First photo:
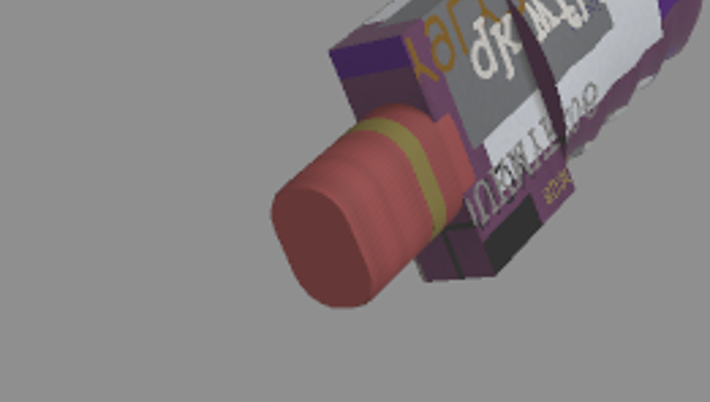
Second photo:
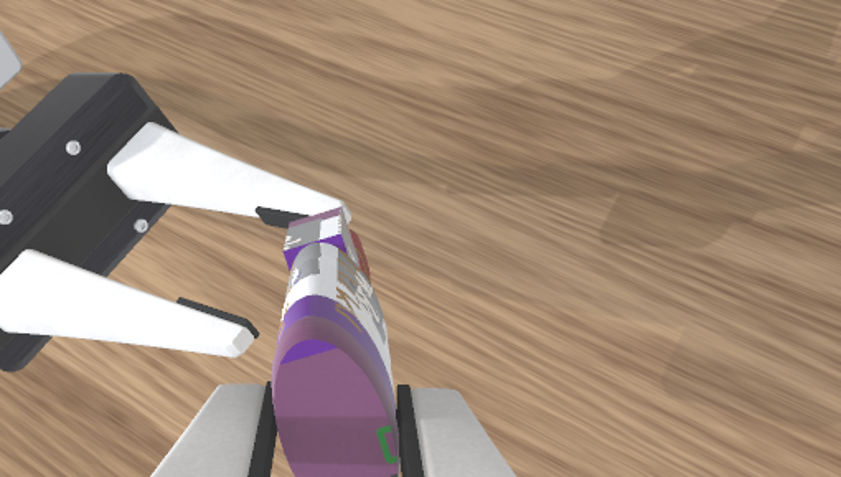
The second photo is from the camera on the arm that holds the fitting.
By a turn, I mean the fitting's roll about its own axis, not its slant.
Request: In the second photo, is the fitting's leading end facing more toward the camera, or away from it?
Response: away
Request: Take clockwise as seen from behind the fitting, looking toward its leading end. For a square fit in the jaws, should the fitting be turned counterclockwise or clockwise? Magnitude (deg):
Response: clockwise, 19°
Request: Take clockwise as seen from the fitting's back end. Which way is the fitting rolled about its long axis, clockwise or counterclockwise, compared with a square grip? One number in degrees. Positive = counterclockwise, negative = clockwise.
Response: 19
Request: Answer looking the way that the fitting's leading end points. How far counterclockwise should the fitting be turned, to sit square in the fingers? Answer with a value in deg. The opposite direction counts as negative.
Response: -19
